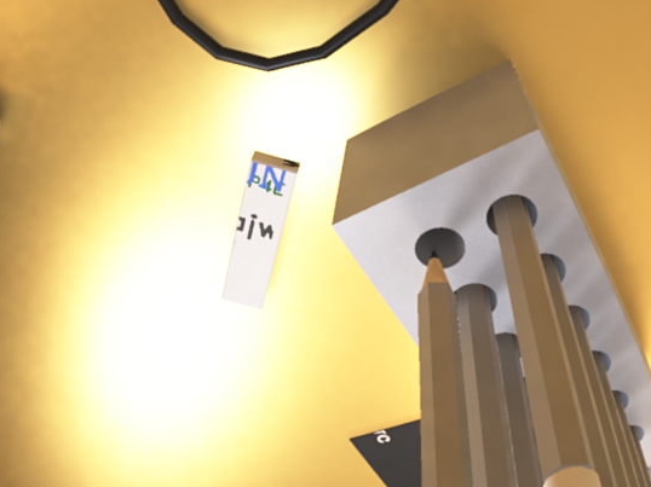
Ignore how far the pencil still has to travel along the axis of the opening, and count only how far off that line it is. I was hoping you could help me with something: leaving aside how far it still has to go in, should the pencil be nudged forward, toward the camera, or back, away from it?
forward
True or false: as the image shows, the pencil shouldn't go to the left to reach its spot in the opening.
True
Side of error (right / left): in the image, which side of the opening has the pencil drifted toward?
Left
